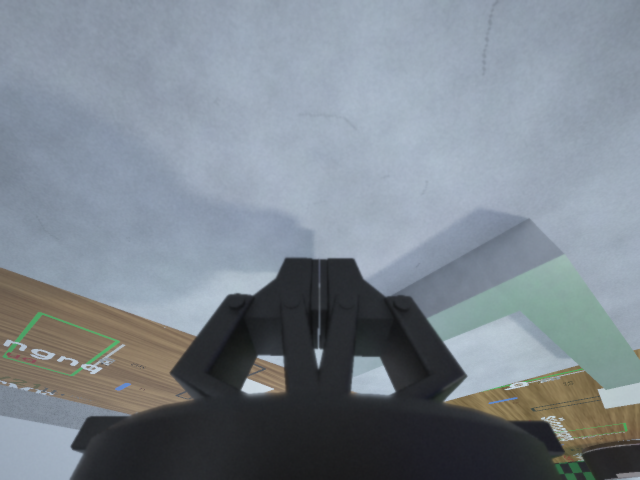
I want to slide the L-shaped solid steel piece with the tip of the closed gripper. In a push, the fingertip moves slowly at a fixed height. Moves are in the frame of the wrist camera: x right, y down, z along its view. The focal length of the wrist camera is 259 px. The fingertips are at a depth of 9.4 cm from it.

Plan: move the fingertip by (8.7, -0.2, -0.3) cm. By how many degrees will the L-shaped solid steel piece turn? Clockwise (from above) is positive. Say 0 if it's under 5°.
16
